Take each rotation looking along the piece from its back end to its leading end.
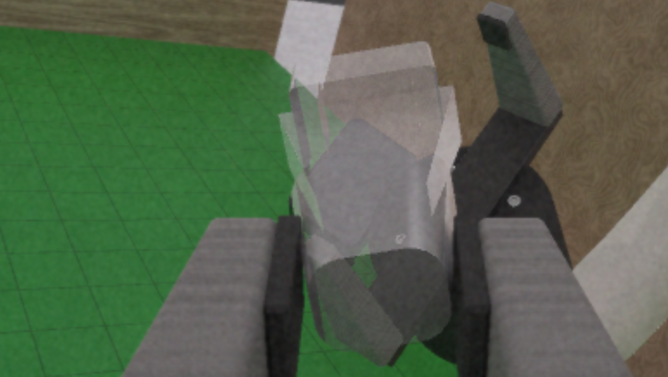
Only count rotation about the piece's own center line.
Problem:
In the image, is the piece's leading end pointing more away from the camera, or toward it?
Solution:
Away
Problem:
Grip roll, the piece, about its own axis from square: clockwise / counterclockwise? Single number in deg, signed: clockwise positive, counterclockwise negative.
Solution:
-9.4
